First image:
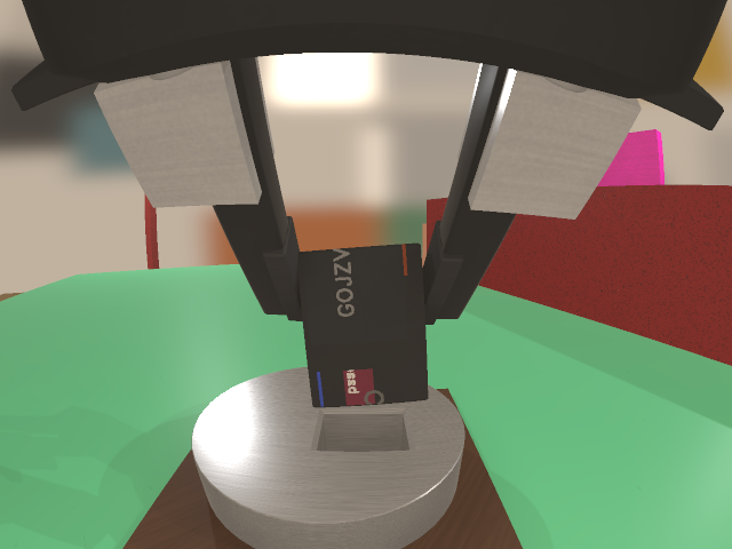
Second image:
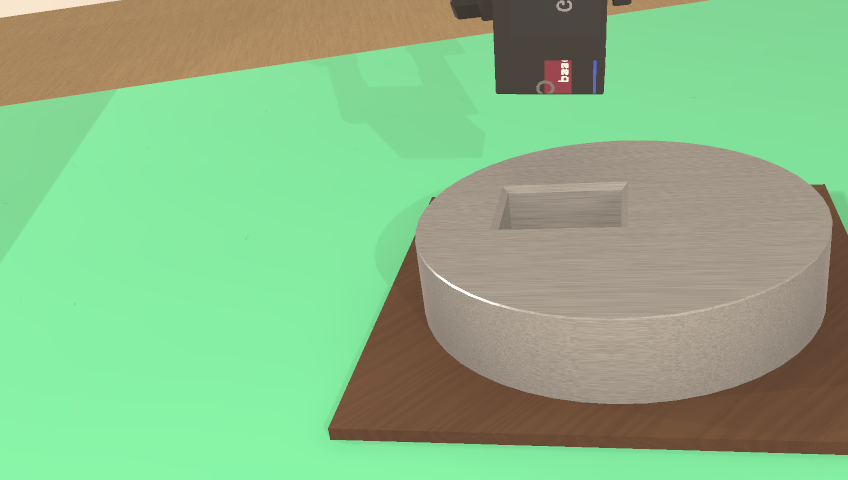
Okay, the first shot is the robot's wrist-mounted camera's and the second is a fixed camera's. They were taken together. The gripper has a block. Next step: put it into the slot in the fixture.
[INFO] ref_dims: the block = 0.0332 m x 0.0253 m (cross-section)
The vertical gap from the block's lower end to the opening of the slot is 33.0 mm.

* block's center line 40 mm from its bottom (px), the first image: (360, 264)
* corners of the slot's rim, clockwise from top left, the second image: (507, 188), (621, 184), (620, 223), (496, 226)
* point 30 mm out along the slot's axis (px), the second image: (555, 113)
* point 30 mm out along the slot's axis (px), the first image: (362, 365)
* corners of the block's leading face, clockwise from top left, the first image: (324, 379), (414, 372), (425, 400), (315, 407)
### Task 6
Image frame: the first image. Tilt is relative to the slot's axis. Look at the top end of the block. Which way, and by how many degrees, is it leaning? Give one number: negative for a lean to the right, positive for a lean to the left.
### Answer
+4°
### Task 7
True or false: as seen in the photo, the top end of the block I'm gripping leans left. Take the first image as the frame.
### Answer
True
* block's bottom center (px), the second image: (552, 78)
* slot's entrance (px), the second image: (561, 204)
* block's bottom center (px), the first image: (370, 389)
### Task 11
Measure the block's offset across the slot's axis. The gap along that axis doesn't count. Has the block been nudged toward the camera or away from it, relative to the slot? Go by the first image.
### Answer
Toward it
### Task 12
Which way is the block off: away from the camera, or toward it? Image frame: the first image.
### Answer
toward
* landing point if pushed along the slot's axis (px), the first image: (370, 466)
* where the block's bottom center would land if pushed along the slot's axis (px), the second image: (558, 173)
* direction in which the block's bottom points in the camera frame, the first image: [0.07, 1.00, 0.05]
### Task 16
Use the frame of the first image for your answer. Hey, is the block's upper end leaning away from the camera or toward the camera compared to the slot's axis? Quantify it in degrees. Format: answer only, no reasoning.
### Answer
away, 6°
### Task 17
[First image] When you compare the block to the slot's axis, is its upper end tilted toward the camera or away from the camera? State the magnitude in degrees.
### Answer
away, 6°
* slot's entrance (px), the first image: (363, 428)
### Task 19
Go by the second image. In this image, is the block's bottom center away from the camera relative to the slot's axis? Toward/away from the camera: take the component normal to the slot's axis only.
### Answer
yes
